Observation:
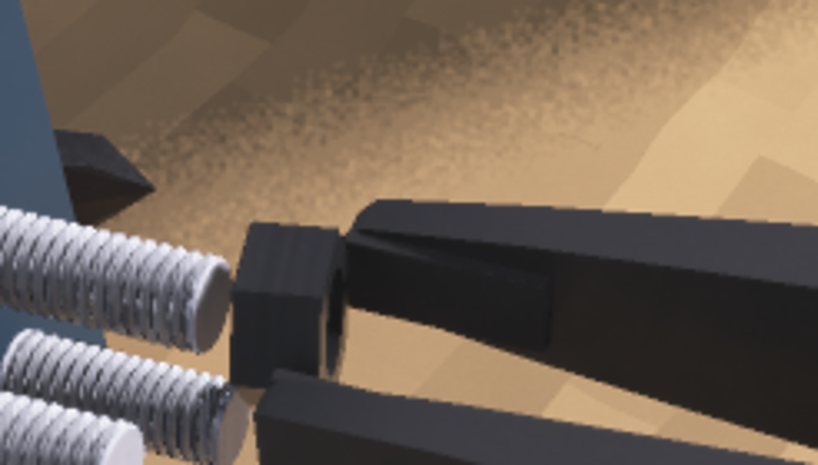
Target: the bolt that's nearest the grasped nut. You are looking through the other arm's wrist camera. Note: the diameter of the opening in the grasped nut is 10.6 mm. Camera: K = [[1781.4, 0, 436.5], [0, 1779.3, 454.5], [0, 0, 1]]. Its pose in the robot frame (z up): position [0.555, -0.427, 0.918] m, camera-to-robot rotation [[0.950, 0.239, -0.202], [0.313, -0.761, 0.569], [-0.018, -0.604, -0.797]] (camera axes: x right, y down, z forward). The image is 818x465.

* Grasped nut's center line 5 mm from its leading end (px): (298, 319)
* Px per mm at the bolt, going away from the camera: 3.5
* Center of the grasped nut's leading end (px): (247, 315)

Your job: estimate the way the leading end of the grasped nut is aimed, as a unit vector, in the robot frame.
[-0.98, -0.19, 0.00]
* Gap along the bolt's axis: 3.5 mm

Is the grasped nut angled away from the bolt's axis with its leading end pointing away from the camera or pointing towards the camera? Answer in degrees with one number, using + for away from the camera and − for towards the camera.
-7

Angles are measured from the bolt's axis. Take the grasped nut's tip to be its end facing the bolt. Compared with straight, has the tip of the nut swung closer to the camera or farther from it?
closer

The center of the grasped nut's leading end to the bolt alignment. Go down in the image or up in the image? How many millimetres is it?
0.0 mm

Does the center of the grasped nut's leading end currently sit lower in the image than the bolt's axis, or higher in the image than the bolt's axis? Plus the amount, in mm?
0.0 mm
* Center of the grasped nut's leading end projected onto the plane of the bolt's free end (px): (213, 307)

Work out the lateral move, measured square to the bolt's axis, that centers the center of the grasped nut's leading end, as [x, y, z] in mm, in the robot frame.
[0.0, 0.0, 0.0]
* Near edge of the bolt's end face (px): (196, 302)
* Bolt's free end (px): (213, 307)
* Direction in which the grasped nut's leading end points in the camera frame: [-0.99, -0.09, 0.09]

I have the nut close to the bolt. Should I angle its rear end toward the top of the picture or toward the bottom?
Bottom

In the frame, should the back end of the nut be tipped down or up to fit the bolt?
down
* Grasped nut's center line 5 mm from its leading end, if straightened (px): (296, 327)

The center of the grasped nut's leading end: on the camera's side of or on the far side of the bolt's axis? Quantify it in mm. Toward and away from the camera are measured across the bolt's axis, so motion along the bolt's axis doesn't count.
0.0 mm

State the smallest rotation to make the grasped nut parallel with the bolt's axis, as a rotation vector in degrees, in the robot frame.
[0, 0, -11]
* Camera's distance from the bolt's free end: 17.4 cm
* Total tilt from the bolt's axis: 11°
